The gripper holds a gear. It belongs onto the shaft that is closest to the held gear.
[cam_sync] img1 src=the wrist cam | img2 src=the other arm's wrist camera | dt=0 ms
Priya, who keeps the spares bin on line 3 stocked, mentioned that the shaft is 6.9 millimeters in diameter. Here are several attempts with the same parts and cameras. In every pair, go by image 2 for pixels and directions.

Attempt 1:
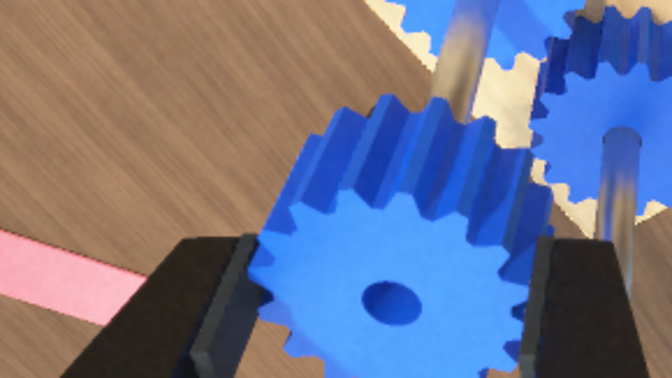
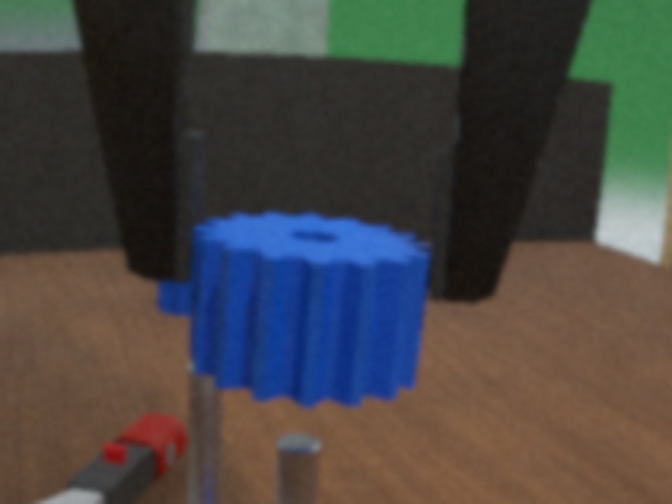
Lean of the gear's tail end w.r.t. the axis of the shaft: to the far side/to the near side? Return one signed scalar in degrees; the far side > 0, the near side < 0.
-1
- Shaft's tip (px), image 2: [299, 441]
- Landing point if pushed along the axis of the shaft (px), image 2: [300, 436]

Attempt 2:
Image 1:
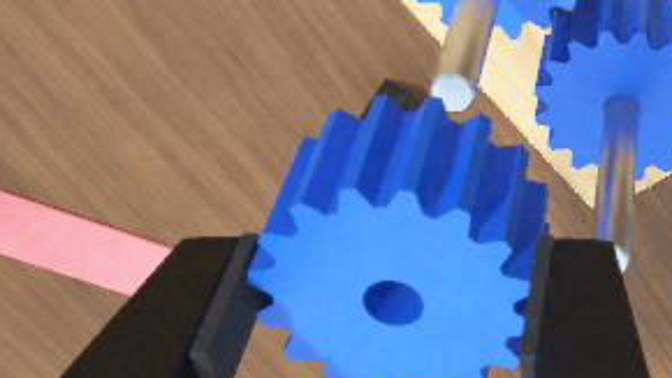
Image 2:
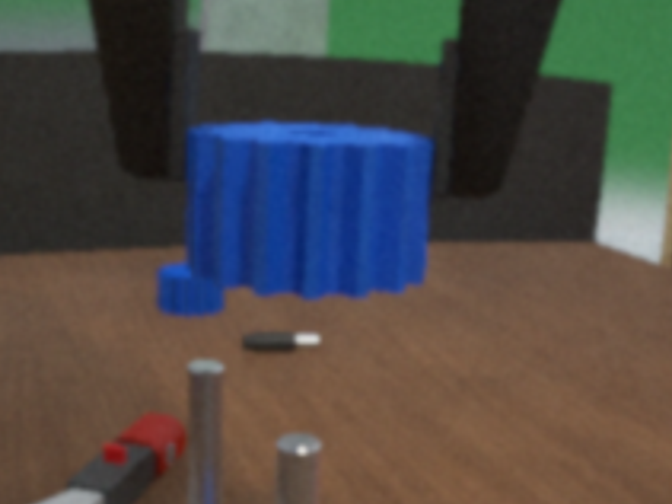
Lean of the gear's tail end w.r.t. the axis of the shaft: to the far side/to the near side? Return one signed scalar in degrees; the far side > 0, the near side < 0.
-1
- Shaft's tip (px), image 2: [299, 441]
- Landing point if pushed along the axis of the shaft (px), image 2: [299, 441]
